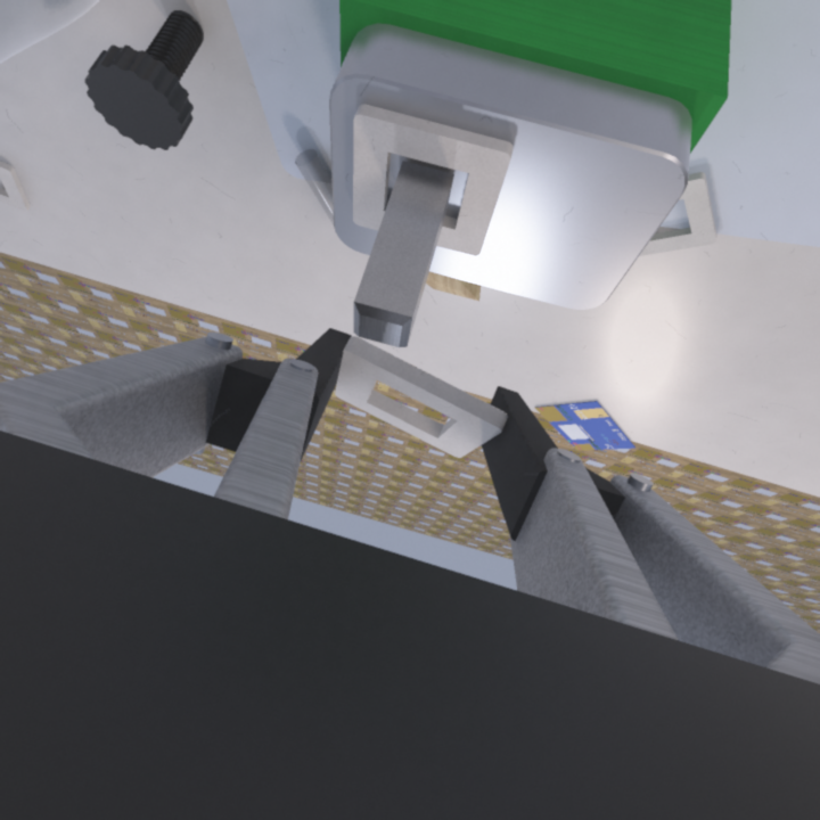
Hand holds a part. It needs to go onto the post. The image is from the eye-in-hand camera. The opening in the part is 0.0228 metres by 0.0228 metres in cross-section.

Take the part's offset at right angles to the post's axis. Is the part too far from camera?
Yes

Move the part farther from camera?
No

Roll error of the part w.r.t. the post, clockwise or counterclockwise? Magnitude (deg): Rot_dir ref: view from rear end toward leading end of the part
clockwise, 7 deg

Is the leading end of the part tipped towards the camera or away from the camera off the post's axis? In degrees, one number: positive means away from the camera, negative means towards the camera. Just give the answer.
-7

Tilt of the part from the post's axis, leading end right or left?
right

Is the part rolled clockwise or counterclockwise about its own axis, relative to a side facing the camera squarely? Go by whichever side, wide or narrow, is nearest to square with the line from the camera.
clockwise

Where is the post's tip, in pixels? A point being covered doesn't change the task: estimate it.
(379, 331)

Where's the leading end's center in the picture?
(415, 397)

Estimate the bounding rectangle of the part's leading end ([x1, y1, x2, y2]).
[341, 333, 510, 446]

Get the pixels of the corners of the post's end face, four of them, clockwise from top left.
(359, 314), (402, 326), (398, 347), (358, 336)

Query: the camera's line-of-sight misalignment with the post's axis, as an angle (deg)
60 deg

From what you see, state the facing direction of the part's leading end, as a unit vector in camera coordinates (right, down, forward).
[0.42, -0.86, 0.29]

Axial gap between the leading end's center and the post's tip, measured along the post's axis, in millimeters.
9.3 mm

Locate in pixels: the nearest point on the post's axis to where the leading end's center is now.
(369, 362)

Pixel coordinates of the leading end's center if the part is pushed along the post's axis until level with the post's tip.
(423, 367)
